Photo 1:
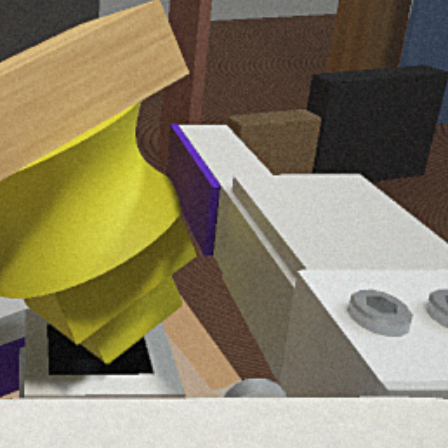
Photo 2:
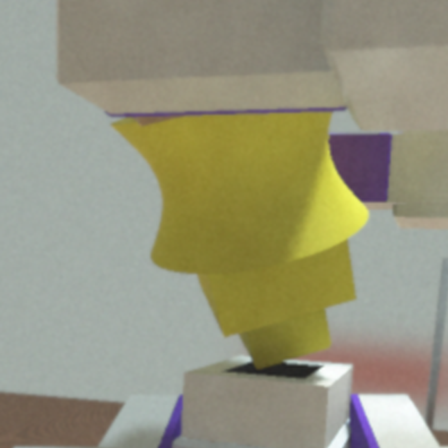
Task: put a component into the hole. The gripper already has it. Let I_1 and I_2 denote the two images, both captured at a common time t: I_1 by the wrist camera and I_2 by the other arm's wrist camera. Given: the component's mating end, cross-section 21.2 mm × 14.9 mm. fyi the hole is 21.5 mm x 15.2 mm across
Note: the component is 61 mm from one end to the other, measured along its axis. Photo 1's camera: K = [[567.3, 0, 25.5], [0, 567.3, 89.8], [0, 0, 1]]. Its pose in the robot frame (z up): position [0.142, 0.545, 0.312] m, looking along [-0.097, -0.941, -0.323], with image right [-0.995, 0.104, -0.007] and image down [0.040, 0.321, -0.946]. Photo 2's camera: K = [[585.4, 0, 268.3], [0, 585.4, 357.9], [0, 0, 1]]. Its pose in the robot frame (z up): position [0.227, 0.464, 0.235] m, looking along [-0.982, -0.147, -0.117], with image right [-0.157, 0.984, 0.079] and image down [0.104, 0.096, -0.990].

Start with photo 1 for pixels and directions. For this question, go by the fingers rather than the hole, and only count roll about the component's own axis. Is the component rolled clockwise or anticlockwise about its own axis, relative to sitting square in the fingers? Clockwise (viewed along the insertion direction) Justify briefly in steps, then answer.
Across its tip, its midline runs from x=89, y=350 to x=161, y=297
Square in the fingers, that would run from x=83, y=340 to x=170, y=305
So it's rolled about 26° anticlockwise
So: anticlockwise
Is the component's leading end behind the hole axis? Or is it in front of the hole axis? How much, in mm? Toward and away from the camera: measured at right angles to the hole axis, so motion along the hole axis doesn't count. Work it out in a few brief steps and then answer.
Photo 1: tip at x=126, y=323, hole at x=97, y=347
Photo 2: tip at x=280, y=338, hole at x=277, y=368
Let g be the gap along the axis, d the offset away from photo 1's camera, and s the offset to the right in photo 1
s ≈ 6.0 mm
In photo 1 it looks 5.3 mm out along the axis: 0.75 g + 0.66 d - 0.02 s = 5.3
In photo 2 it looks 0.2 mm across the axis (right is positive): -0.92 d + 0.4 s = 0.2
Solving: g = 5.1 mm, d = 2.4 mm
So: 2.4 mm behind
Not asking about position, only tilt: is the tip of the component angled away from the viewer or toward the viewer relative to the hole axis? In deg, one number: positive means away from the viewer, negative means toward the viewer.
-5
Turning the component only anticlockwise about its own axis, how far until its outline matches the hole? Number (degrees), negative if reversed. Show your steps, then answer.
Across its tip, its midline runs from x=89, y=350 to x=161, y=297
Matched to the hole, that would run from x=83, y=339 to x=170, y=306
So it's rolled about 28° anticlockwise
So: -28
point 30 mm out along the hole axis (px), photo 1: x=101, y=224
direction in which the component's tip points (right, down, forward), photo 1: [0.40, 0.91, 0.12]
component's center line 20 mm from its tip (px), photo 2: x=259, y=243
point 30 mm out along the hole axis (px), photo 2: x=286, y=208
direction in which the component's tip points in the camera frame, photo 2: [0.20, 0.87, 0.44]
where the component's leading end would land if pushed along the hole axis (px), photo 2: x=278, y=364
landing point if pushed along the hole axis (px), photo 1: x=125, y=342
